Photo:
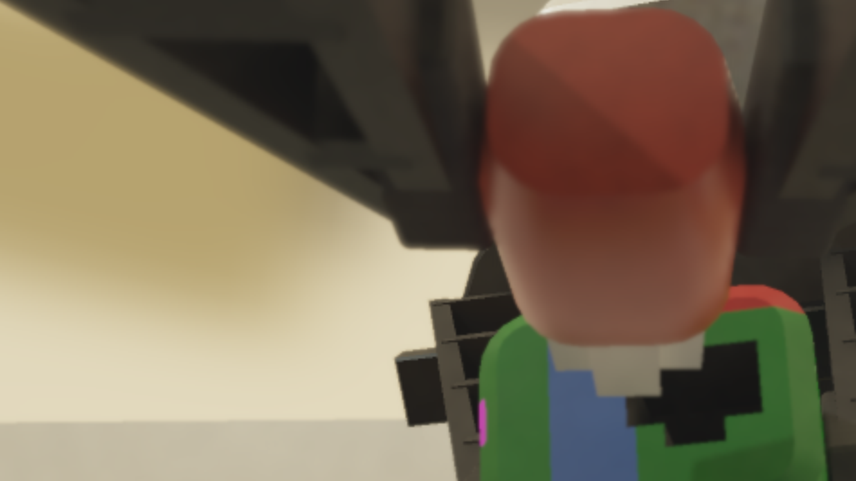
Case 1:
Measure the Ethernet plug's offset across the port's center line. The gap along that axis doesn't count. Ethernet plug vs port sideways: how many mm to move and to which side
3.4 mm, right

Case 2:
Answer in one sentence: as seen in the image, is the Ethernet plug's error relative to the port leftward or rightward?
Its error is leftward.

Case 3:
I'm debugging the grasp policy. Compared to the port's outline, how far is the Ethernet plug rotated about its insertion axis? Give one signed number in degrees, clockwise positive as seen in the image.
3°

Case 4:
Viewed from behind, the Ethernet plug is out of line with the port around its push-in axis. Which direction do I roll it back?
Counterclockwise

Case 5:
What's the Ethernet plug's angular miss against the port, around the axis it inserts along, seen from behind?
3 degrees clockwise

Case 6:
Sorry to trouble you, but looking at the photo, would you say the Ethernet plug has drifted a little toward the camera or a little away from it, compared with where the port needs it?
away

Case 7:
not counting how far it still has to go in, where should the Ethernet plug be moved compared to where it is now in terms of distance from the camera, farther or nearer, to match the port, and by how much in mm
nearer, 1.9 mm

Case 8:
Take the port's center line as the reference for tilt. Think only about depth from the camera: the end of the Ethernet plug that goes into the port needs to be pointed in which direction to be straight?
Toward the camera

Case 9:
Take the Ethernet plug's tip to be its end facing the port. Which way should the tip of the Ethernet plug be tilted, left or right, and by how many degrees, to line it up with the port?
Right, 6 degrees

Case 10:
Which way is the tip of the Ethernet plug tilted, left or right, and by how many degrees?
Left, 6 degrees

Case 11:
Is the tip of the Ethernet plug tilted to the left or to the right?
The tip is tilted to the left.
